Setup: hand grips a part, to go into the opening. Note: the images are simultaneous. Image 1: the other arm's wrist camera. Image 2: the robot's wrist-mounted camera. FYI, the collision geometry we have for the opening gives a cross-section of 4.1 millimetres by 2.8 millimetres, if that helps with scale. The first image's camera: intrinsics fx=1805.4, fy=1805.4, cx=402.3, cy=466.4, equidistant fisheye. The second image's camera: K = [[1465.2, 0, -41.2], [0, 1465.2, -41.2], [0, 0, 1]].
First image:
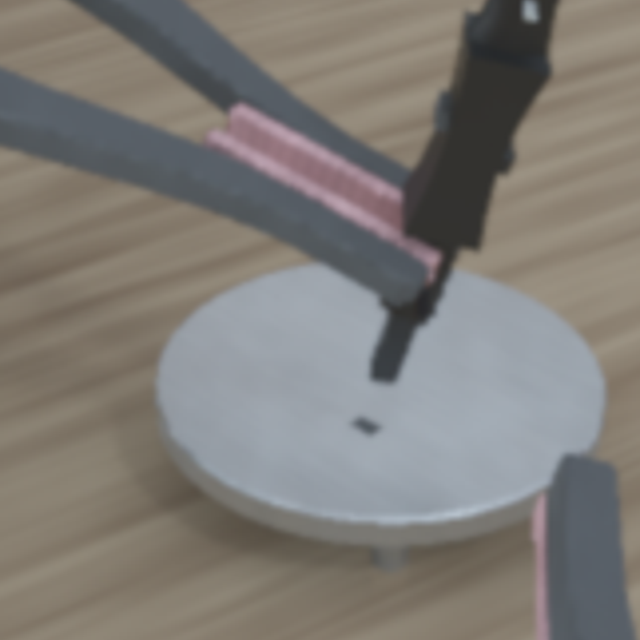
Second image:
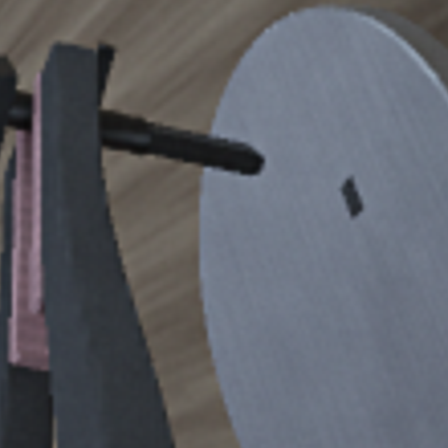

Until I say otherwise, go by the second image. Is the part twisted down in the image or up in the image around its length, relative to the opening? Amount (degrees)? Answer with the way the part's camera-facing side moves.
Unclear from this view: probably between 65° up and 30° up. A closer look or another angle would help.
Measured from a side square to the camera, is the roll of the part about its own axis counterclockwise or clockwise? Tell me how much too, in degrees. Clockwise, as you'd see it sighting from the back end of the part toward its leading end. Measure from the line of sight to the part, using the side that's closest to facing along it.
Unclear from this view: somewhere between 51° clockwise and 2° clockwise. I'd look again from closer, or from another side.
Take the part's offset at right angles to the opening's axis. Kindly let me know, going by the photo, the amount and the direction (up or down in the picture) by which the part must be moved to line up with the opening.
Down, 4.5 mm
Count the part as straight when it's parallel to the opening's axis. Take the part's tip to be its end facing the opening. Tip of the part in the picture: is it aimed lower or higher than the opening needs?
lower
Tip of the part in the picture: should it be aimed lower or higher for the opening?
higher
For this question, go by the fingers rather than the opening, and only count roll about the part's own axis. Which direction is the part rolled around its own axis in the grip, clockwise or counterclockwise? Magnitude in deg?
Unclear from this view: probably between 2° clockwise and 33° counterclockwise. A closer look or another angle would help.
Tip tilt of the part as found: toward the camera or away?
As found, the tip is tilted 8° toward the camera.
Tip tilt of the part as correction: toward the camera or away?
As correction, the tip should be tilted 8° away from the camera.
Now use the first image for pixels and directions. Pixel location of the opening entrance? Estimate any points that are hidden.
[365, 426]
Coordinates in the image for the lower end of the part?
[380, 378]
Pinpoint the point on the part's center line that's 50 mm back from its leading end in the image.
[491, 86]
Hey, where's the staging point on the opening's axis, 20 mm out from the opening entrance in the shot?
[370, 303]
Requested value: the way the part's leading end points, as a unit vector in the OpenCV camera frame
[-0.26, 0.63, 0.73]
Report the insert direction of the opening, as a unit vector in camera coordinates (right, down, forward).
[-0.04, 0.79, 0.61]
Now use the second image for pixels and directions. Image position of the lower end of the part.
[259, 162]
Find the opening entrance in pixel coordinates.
[352, 198]
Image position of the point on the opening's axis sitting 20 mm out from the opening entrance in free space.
[187, 209]
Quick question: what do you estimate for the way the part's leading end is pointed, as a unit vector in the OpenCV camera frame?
[0.97, 0.22, 0.13]
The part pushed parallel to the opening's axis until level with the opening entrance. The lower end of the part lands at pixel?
[348, 156]
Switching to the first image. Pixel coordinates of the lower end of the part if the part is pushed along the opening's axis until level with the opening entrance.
[377, 444]
